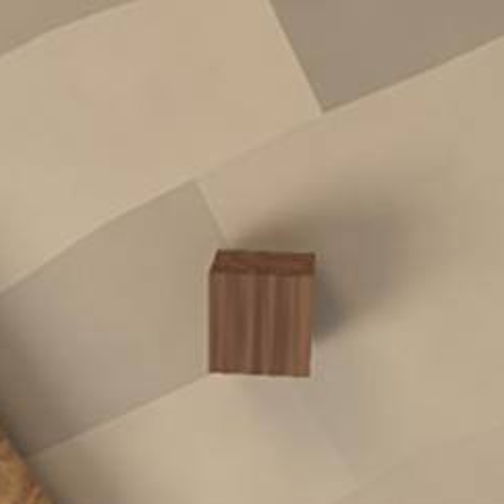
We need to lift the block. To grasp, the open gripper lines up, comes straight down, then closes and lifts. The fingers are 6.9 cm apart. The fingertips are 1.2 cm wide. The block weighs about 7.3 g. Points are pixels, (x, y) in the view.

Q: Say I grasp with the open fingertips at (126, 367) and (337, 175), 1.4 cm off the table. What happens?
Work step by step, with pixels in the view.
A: Way in: clear.
The fingers overlap it by 0.7 cm from their tips.
They only catch its edge, so the first finger pushes it aside.
Answer: A finger catches its edge, and pushes it aside.
